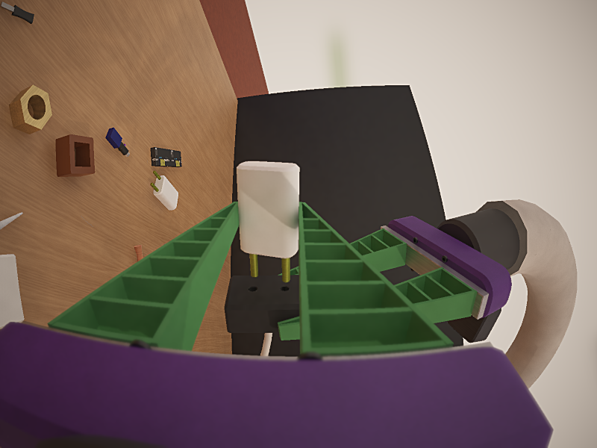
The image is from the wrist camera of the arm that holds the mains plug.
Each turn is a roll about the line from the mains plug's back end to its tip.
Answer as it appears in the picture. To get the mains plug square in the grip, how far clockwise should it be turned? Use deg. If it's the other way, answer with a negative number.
-15

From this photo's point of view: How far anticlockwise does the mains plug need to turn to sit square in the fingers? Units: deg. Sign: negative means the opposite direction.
15

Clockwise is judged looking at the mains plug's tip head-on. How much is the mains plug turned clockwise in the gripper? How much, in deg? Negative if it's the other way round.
-15

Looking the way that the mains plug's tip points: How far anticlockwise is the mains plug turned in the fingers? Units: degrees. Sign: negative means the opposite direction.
-15
